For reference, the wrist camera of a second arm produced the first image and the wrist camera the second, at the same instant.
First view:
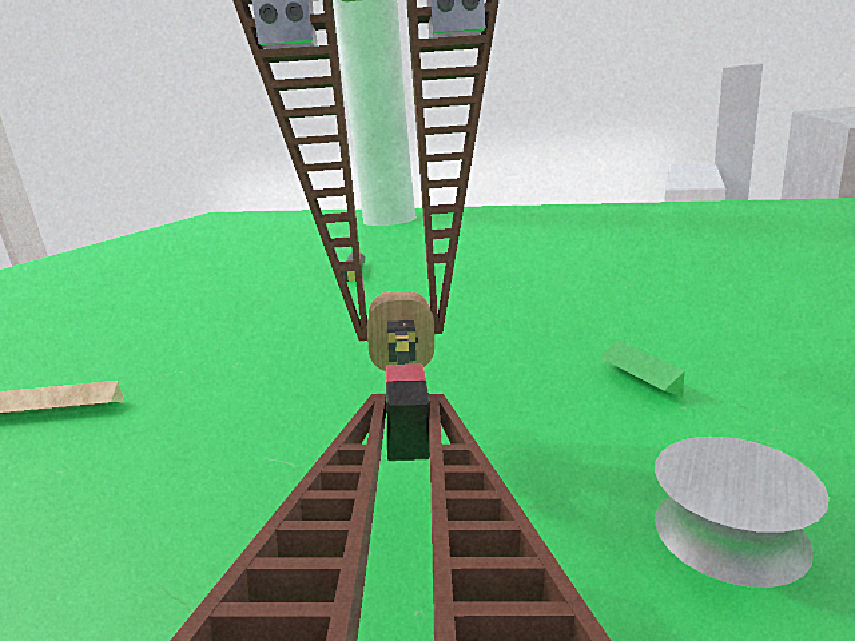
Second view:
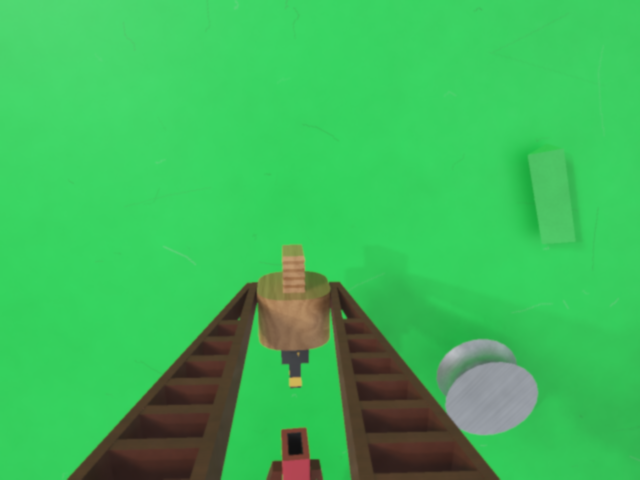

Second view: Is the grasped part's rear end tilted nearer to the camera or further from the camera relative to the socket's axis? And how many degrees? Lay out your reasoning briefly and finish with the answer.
If it were straight, the grasped part would be seen about 54° from end-on
It's seen about 56° from end-on
Its rear end leans 56 - 54 = 2° further from the camera, so its leading end points nearer to the camera
=> further, 2°
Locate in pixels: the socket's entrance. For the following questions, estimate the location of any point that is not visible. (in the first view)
[404, 391]
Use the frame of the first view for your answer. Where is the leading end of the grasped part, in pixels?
[402, 353]
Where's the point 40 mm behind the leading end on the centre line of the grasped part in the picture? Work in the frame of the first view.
[399, 323]
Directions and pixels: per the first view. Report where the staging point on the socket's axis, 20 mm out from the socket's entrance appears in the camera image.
[402, 365]
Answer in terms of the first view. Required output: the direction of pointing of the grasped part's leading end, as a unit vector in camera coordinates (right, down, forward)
[0.07, 0.24, -0.97]
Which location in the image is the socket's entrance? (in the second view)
[295, 443]
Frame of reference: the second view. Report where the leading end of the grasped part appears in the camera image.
[295, 380]
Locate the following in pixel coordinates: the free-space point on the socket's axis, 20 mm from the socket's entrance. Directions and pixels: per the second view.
[294, 400]
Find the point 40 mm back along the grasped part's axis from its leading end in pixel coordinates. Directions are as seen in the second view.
[293, 277]
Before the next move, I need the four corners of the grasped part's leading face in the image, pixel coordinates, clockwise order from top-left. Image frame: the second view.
[289, 373], [299, 372], [301, 387], [290, 388]
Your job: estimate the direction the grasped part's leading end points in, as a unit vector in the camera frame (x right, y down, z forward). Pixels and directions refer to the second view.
[0.00, 0.97, 0.26]
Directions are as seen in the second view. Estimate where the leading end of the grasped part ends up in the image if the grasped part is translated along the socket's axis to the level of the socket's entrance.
[296, 444]
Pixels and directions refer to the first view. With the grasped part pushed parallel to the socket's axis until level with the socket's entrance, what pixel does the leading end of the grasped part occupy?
[406, 389]
